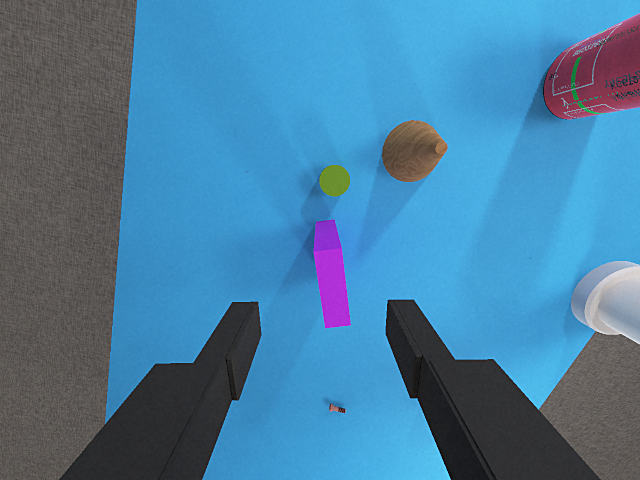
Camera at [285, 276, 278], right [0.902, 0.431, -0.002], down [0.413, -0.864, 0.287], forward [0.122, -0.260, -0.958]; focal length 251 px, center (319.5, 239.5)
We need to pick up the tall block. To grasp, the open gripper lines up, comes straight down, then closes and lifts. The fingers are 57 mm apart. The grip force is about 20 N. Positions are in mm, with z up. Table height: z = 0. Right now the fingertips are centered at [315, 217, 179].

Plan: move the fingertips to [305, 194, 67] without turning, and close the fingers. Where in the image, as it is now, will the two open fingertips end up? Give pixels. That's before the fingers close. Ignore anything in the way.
[269, 261] and [332, 260]

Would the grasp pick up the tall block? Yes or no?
No
